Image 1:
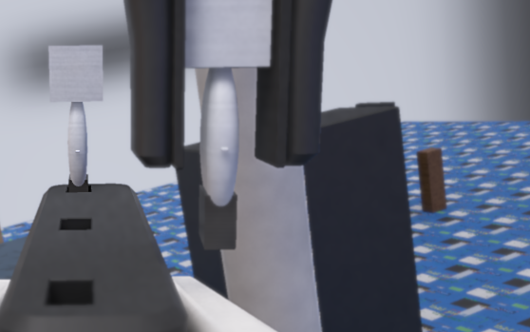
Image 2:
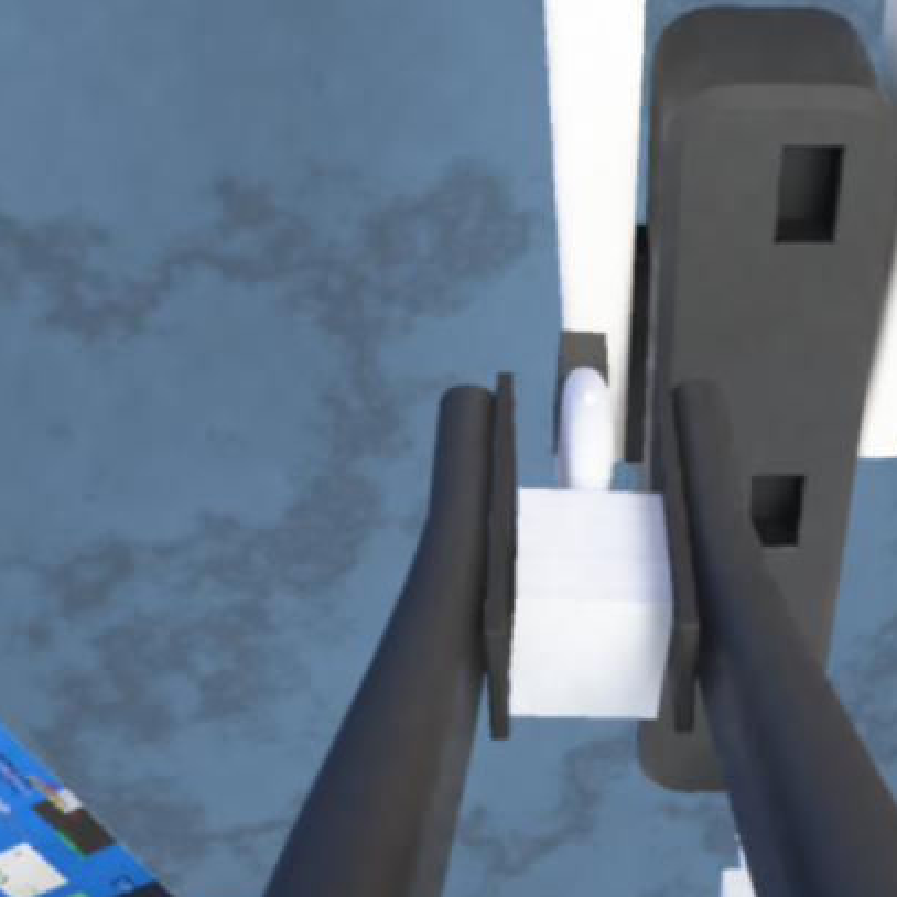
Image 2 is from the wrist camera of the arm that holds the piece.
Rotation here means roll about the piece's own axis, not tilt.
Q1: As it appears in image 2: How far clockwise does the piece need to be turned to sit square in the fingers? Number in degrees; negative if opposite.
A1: -5
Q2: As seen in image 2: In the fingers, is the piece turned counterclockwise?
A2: No
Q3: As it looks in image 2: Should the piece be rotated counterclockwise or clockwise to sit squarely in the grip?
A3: Counterclockwise
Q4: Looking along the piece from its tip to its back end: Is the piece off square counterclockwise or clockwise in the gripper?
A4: Counterclockwise
